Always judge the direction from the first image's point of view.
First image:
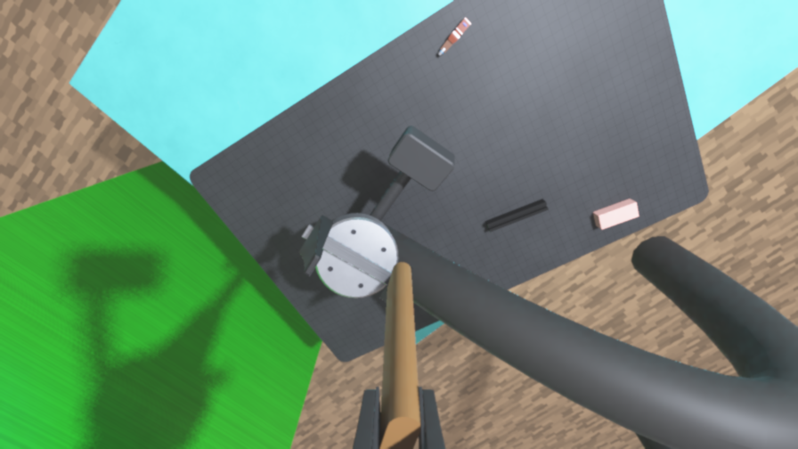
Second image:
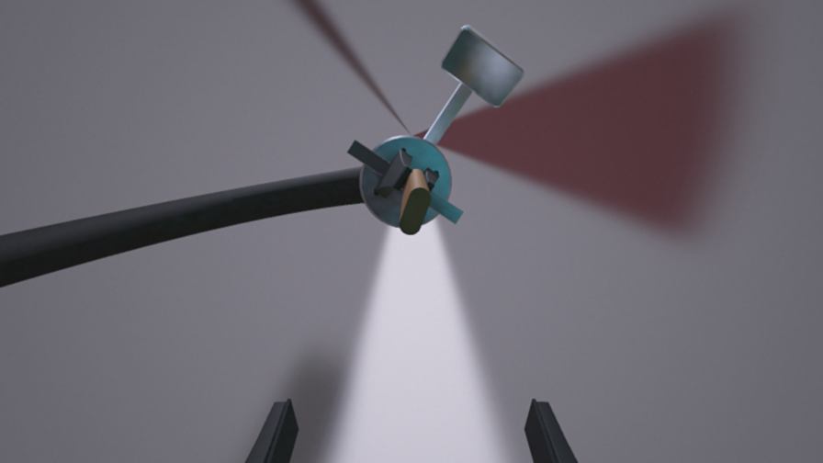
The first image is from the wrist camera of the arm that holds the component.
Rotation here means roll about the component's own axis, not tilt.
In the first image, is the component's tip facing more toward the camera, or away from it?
Away

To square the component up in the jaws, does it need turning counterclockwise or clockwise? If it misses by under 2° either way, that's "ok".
Counterclockwise

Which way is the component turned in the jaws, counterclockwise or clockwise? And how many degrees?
14° clockwise
